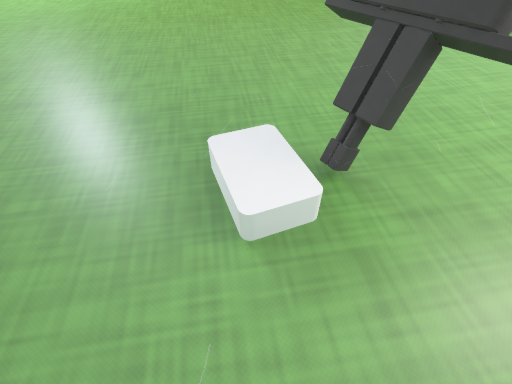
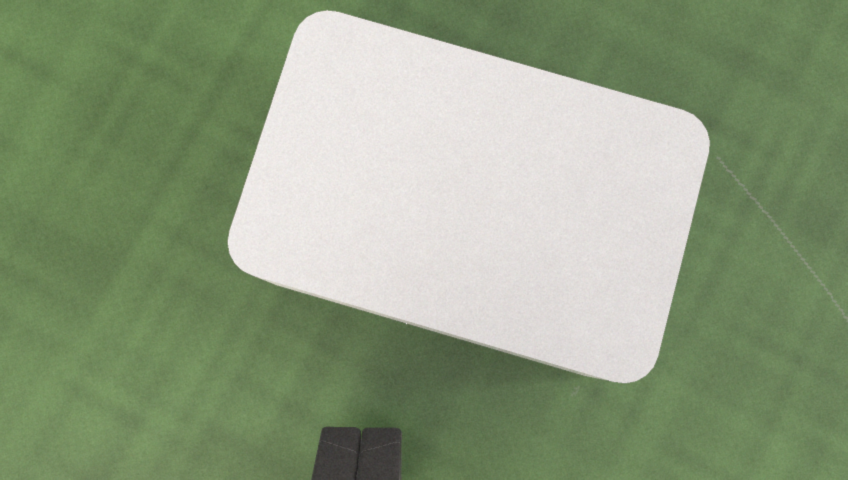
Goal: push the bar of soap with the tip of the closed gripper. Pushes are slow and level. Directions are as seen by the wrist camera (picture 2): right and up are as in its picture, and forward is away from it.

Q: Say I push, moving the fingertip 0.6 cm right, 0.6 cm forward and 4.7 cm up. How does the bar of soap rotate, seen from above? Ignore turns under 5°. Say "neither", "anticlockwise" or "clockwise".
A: clockwise
